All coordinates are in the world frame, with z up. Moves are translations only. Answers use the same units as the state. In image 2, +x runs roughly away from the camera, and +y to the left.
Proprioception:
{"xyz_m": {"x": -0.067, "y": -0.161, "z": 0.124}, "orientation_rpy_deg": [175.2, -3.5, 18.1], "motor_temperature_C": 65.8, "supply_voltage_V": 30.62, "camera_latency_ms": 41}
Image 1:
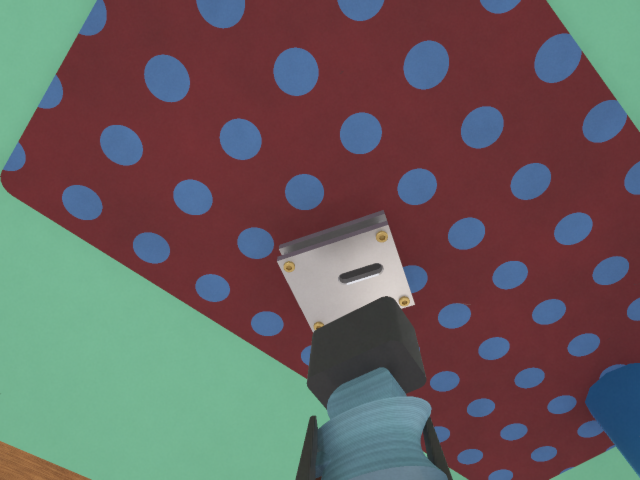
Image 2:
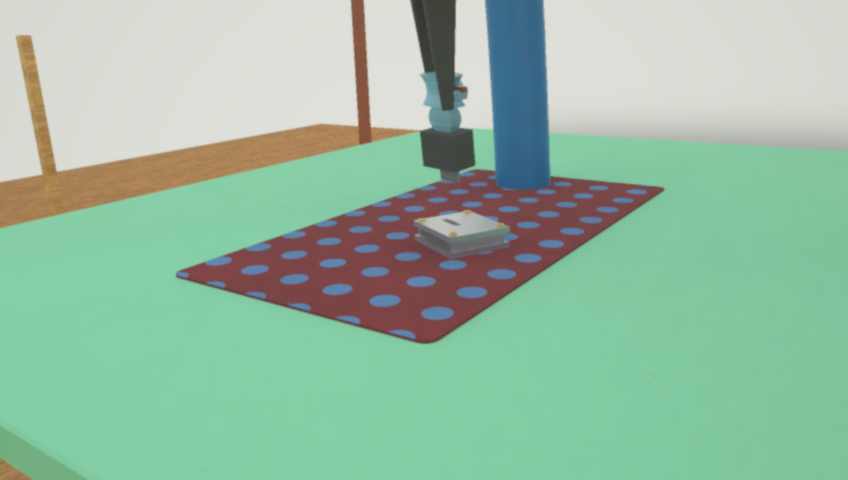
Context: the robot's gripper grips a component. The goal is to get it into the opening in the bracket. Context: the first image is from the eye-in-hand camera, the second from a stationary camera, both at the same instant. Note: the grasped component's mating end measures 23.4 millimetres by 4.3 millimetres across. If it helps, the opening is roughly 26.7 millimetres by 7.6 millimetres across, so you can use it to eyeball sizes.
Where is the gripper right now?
{"x": -0.067, "y": -0.161, "z": 0.124}
